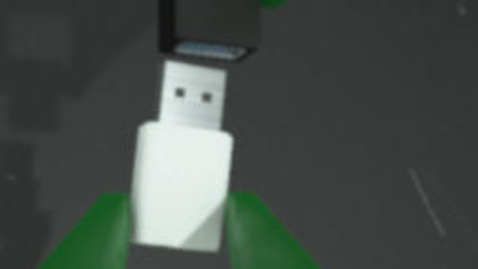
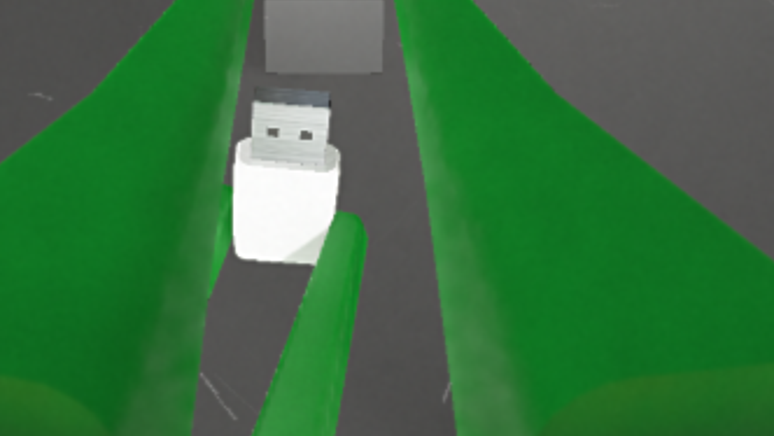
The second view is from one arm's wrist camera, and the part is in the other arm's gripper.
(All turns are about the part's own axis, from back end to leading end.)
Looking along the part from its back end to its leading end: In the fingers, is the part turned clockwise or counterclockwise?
clockwise
